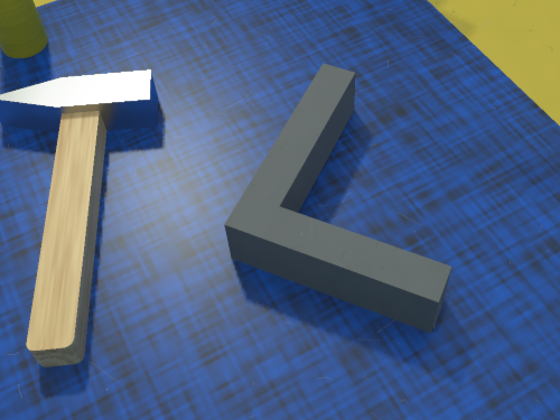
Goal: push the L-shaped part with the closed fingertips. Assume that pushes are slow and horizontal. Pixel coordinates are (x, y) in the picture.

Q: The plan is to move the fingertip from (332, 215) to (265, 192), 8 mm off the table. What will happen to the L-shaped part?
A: It slides along with almost no turn.
